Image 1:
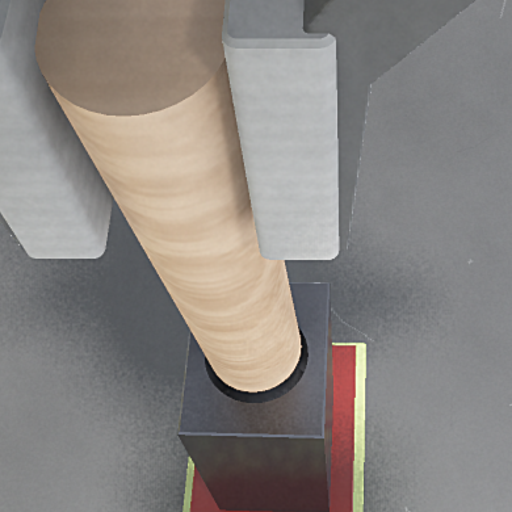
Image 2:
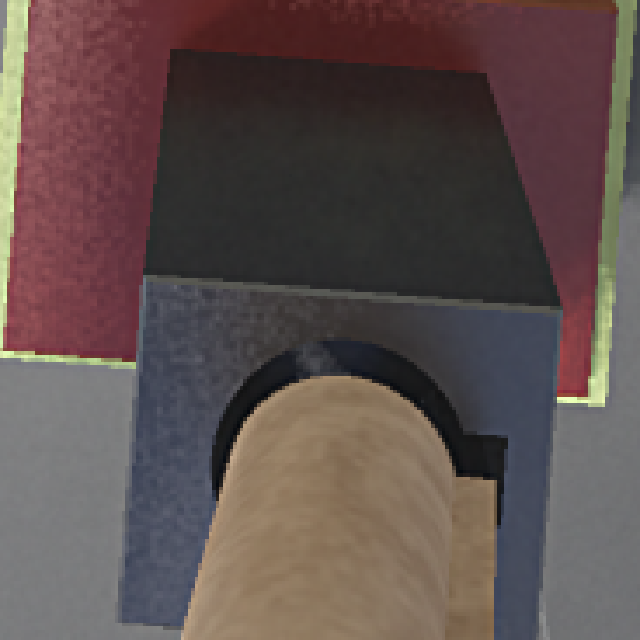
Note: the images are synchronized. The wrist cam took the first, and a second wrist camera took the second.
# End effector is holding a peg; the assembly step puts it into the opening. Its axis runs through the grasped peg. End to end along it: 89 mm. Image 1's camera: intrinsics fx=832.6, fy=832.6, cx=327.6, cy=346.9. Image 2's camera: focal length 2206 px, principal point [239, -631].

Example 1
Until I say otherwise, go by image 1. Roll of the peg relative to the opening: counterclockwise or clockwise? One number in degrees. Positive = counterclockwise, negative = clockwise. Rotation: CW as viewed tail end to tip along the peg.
1

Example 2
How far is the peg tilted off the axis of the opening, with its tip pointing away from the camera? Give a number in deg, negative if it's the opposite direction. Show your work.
If it were straight, the peg would be seen about 26° from end-on
It's seen about 20° from end-on
Its tail end leans 26 - 20 = 6° toward the camera, so its tip points away from the camera
=> 6

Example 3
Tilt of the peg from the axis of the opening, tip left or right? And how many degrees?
right, 3°
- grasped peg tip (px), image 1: [254, 346]
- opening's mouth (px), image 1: [256, 354]
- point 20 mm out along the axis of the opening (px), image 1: [245, 306]
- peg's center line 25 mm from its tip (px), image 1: [236, 298]
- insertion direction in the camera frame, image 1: [0.02, 0.42, 0.91]
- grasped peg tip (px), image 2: [341, 492]
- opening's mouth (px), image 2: [339, 468]
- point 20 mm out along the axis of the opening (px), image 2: [350, 613]
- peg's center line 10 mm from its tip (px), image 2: [330, 559]
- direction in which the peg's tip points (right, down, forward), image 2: [0.12, 0.02, 0.99]
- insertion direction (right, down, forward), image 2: [0.01, 0.00, 1.00]
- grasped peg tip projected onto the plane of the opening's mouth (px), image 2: [339, 468]
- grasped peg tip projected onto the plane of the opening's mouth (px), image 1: [256, 354]

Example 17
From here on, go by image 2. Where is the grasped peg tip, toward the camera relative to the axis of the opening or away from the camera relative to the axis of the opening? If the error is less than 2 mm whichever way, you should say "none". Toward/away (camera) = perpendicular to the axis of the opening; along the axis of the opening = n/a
none
